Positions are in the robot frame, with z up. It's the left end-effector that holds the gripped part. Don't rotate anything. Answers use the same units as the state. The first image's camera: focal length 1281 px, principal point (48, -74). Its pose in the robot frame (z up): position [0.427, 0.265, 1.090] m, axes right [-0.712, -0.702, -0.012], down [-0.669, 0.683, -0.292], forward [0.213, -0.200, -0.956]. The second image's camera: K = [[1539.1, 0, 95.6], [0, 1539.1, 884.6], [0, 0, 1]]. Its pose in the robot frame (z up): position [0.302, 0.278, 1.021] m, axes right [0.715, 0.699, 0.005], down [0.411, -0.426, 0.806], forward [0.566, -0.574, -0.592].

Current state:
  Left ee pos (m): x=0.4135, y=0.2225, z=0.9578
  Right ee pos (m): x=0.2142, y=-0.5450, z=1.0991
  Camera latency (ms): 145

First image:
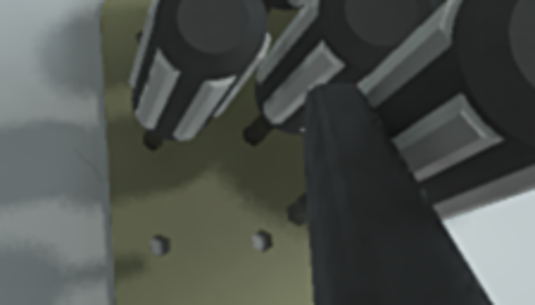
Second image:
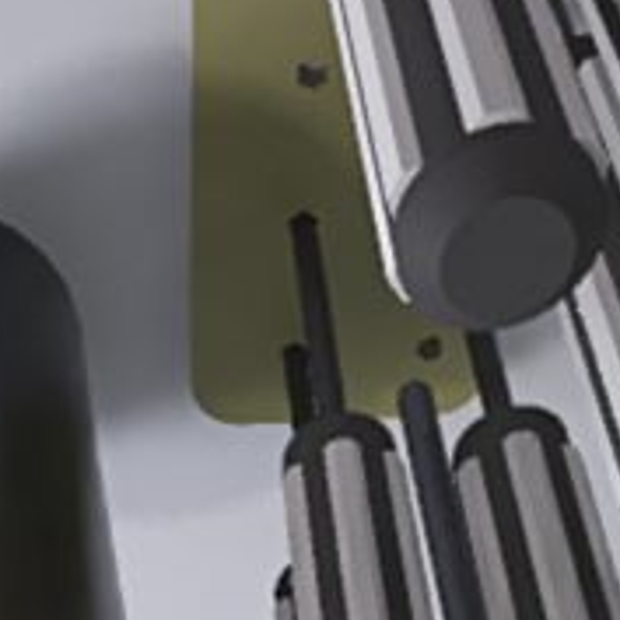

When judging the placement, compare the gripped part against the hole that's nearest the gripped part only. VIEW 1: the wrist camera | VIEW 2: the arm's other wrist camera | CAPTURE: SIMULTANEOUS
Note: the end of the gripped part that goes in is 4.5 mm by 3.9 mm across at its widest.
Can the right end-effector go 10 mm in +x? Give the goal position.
x=0.2242, y=-0.5450, z=1.0991
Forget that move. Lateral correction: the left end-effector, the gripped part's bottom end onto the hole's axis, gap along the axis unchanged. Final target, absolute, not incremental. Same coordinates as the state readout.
x=0.4096, y=0.2190, z=0.9578
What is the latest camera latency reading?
145 ms
